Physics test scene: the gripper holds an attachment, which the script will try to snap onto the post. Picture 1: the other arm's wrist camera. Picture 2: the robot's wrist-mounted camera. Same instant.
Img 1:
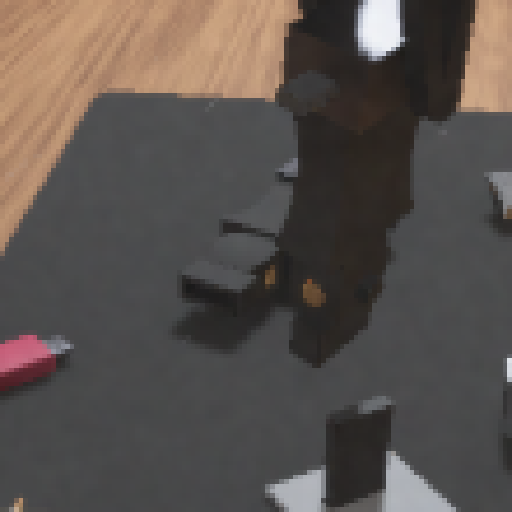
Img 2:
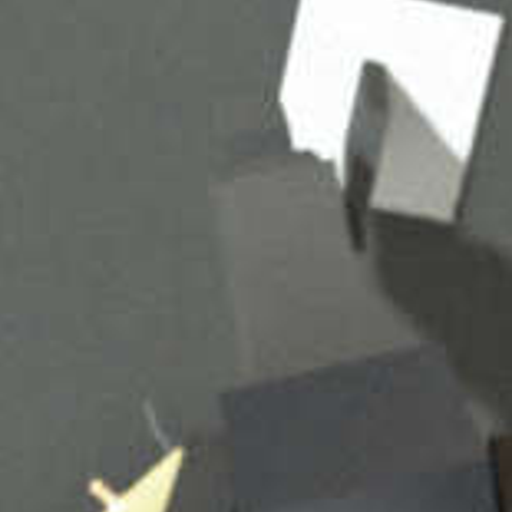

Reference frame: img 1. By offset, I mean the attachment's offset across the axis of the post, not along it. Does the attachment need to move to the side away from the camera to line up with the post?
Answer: No
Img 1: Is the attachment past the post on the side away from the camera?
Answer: Yes
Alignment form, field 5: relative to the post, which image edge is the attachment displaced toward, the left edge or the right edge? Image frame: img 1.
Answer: Left edge
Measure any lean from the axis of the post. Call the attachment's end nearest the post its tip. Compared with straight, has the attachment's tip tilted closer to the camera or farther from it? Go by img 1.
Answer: Farther from the camera.
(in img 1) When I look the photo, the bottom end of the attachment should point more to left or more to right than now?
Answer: right
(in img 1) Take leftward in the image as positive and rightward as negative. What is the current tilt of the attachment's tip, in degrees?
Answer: 4°
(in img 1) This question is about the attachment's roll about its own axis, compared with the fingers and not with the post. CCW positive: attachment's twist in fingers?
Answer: +8°
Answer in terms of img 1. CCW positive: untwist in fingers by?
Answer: -8°
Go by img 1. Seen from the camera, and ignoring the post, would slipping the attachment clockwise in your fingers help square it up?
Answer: Yes
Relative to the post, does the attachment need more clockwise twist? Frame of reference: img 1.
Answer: Yes.
